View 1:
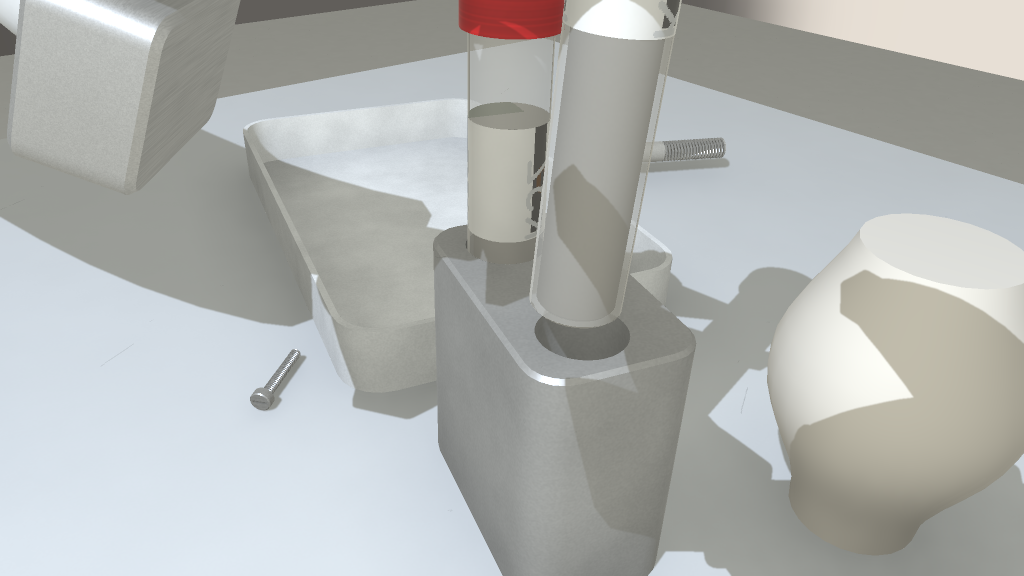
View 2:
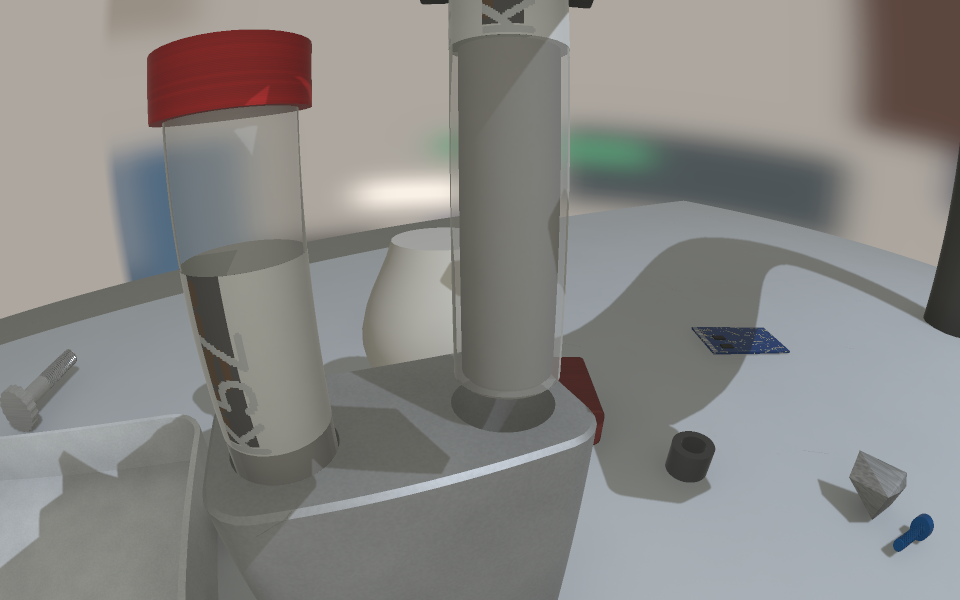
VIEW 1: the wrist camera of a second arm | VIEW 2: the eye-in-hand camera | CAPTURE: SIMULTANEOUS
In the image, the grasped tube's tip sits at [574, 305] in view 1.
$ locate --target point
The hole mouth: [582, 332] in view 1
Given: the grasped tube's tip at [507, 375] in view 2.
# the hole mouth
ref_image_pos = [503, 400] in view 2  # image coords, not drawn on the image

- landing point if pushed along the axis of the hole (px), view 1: [572, 332]
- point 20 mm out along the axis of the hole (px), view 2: [506, 315]
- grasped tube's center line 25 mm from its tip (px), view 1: [590, 206]
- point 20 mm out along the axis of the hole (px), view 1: [589, 257]

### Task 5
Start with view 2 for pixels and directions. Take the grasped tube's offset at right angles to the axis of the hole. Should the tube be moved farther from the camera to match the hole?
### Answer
Yes
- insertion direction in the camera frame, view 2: [-0.01, 0.93, 0.37]
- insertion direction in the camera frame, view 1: [-0.03, 0.85, 0.52]

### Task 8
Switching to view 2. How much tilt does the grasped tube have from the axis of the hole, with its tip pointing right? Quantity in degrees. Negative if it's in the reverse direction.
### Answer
1

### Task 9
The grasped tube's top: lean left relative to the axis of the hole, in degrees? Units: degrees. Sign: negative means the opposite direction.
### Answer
1
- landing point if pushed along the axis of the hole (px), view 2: [505, 406]

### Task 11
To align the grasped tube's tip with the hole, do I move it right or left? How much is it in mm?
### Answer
0.6 mm left

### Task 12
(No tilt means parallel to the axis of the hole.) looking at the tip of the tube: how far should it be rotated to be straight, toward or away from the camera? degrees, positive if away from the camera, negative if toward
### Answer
+4°

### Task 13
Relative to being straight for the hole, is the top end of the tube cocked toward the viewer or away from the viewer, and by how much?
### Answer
Away from the viewer, 4°
